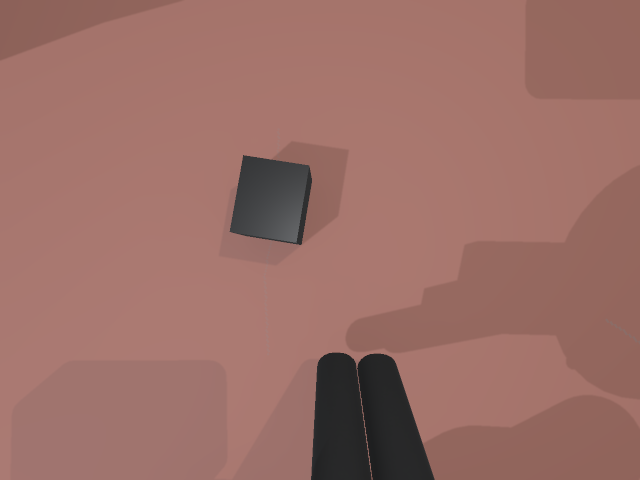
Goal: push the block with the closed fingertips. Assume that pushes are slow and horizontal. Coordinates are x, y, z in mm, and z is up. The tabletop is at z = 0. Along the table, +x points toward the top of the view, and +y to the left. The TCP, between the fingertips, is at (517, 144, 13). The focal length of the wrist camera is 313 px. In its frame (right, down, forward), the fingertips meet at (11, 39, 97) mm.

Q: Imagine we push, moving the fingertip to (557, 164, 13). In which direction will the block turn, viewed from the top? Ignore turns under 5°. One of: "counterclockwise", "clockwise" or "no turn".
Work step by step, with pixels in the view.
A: The push goes from (356, 365) to (291, 236).
In the view, it goes mostly up.
The center of mass is at (274, 203).
The push's line passes through the center of mass.
Pushing up, through the center of mass, slides it with almost no turn.
Answer: no turn

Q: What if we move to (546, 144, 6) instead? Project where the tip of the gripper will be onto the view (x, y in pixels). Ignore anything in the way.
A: (354, 271)
